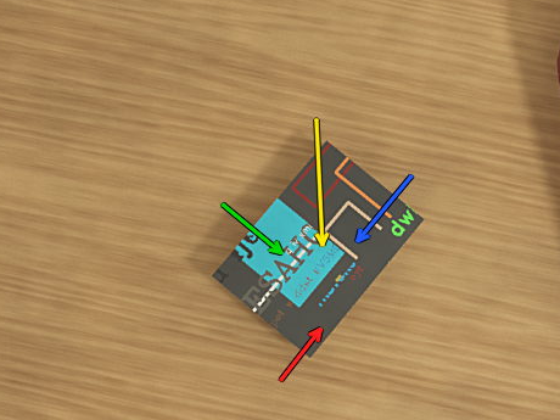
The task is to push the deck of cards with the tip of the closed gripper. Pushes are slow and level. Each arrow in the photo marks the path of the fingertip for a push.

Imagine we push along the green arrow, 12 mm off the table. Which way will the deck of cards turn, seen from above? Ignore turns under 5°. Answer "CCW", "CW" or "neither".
CCW
